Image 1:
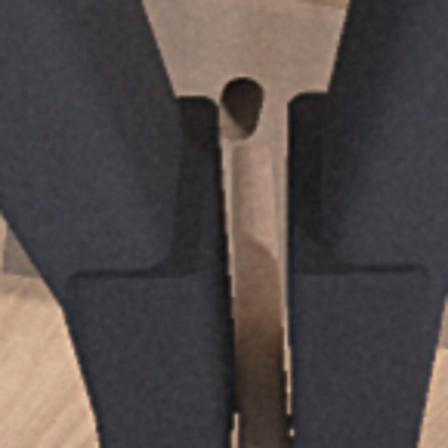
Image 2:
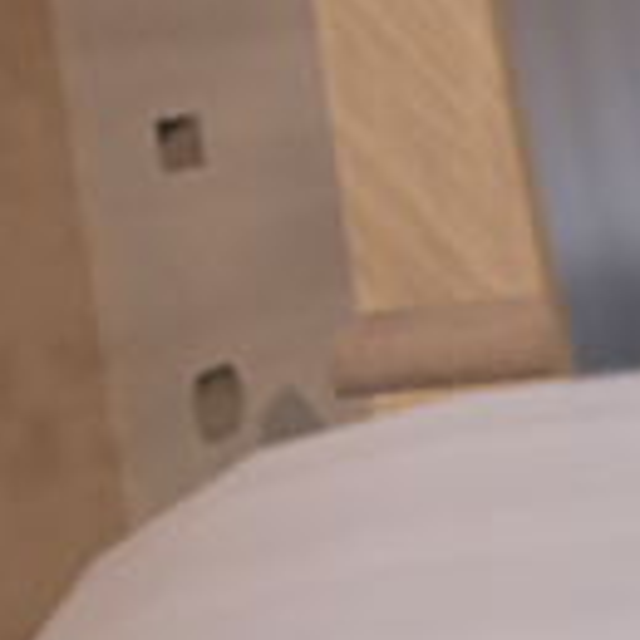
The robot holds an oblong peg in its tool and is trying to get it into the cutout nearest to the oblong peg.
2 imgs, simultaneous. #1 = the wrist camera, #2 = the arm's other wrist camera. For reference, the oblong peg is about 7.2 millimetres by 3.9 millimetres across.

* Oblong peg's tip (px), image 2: (352, 354)
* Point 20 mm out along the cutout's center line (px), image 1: (234, 229)
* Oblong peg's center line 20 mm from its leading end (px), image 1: (256, 279)
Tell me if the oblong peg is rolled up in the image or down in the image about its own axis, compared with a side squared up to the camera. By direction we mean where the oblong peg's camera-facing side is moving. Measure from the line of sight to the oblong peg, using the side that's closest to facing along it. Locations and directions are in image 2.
Down
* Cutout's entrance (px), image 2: (219, 403)
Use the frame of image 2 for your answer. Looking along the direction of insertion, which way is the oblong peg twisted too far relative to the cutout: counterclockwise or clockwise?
counterclockwise
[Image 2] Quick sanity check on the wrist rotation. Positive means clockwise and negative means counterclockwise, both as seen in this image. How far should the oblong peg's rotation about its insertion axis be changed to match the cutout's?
14°
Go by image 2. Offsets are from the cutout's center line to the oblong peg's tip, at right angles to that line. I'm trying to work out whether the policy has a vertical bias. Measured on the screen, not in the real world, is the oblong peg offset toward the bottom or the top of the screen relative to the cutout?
Top
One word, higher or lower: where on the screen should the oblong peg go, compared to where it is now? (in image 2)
lower
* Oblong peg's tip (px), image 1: (251, 173)
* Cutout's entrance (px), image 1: (239, 109)
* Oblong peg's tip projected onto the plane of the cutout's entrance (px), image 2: (226, 369)
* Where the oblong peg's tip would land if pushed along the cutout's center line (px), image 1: (252, 128)
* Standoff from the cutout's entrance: 7.9 mm
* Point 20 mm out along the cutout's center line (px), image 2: (540, 366)
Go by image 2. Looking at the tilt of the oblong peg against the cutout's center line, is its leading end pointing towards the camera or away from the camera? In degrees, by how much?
8° away
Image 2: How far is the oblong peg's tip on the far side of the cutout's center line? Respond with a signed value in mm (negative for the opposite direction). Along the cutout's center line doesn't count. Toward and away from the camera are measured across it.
1.7
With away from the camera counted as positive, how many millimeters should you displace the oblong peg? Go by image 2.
-1.7 mm
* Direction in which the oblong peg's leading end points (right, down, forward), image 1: [0.06, -0.54, 0.84]
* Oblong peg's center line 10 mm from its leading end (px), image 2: (503, 339)
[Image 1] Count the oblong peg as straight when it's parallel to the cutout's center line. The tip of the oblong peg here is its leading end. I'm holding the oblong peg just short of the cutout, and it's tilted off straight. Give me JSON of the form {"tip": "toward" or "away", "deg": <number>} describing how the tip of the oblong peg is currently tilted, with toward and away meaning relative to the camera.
{"tip": "away", "deg": 8}
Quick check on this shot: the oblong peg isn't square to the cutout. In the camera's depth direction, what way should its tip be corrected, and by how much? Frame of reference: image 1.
Toward the camera, 8°
